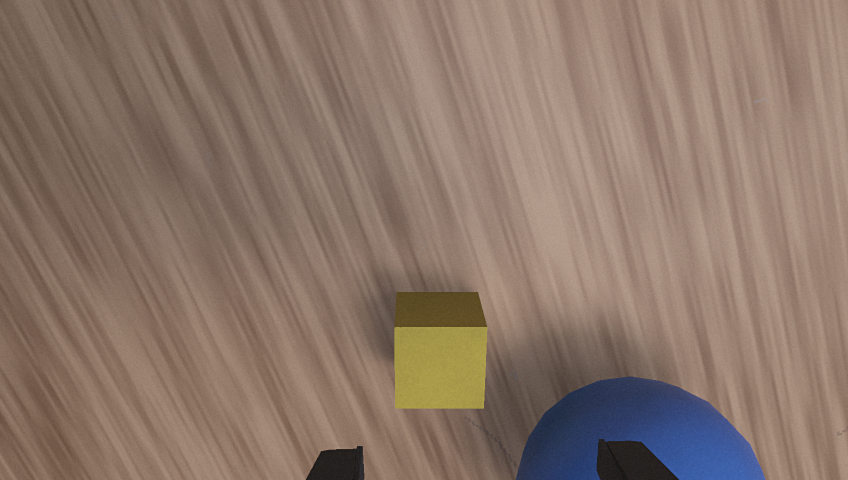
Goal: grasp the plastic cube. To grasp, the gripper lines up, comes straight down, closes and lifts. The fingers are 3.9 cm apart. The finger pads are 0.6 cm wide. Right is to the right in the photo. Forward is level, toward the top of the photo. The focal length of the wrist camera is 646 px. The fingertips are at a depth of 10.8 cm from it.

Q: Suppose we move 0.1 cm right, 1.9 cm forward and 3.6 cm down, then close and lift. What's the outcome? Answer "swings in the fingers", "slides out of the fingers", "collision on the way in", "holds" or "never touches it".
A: never touches it

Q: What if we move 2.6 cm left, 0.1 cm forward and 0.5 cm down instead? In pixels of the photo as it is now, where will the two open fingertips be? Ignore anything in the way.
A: (216, 436) and (442, 430)
